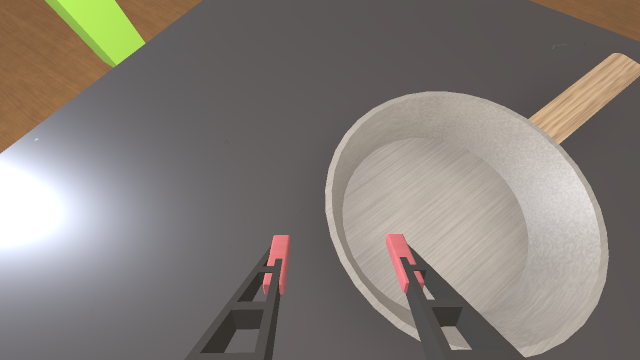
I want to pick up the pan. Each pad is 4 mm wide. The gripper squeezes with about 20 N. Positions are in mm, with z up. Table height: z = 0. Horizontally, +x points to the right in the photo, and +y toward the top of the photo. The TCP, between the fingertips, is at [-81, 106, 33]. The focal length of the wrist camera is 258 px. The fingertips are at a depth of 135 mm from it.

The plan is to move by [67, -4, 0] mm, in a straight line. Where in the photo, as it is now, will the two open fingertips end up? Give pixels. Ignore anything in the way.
[419, 247] and [515, 246]

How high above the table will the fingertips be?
33 mm

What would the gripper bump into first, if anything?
The pan

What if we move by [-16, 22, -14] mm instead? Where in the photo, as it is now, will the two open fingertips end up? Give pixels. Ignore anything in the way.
[267, 207] and [349, 206]

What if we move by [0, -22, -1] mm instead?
[288, 284] and [389, 283]
